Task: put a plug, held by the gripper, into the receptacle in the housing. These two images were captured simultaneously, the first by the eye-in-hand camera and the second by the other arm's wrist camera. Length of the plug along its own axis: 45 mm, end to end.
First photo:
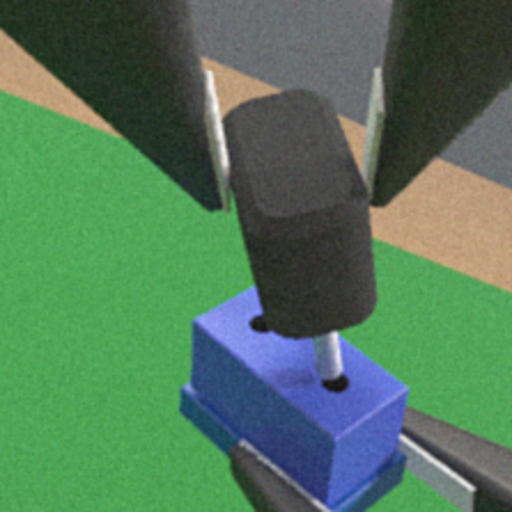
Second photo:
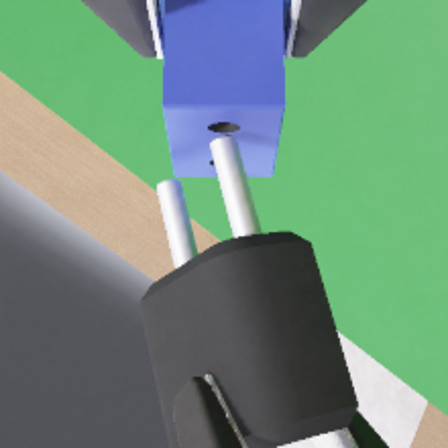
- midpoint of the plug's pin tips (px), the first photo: (316, 328)
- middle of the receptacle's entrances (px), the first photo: (297, 352)
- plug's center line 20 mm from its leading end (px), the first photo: (305, 257)
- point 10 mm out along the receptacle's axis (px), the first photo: (301, 311)
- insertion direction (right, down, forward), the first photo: [-0.07, 0.82, 0.56]
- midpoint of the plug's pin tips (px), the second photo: (194, 161)
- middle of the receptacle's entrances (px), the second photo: (223, 146)
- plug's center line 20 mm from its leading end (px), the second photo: (223, 280)
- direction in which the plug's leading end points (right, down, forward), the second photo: [-0.25, -0.88, 0.40]
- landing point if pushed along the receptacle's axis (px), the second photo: (194, 147)
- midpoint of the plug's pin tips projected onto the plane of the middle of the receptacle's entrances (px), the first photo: (315, 338)
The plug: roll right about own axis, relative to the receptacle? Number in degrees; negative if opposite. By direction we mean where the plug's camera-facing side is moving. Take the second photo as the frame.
31
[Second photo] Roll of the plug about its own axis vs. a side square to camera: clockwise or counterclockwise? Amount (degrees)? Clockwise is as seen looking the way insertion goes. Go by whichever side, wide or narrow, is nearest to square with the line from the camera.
33° clockwise
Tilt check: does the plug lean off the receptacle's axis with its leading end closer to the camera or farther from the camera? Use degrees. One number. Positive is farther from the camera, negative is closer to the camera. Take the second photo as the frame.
0
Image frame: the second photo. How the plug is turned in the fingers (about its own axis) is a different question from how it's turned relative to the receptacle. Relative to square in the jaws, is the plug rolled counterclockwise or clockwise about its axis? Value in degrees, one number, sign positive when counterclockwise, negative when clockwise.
12
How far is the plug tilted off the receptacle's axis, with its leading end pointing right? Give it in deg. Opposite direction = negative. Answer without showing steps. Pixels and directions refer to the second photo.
-14
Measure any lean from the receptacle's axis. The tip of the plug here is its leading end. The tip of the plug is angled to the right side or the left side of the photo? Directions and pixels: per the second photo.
It is angled to the left side.
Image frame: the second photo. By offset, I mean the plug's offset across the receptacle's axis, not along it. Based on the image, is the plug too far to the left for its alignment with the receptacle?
Yes
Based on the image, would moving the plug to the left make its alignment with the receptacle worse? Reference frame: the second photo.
Yes
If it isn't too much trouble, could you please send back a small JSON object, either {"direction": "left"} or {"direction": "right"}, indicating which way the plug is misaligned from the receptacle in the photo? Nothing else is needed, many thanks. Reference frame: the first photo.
{"direction": "right"}
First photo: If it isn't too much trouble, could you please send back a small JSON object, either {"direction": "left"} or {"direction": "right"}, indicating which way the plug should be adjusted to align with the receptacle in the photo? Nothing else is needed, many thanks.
{"direction": "left"}
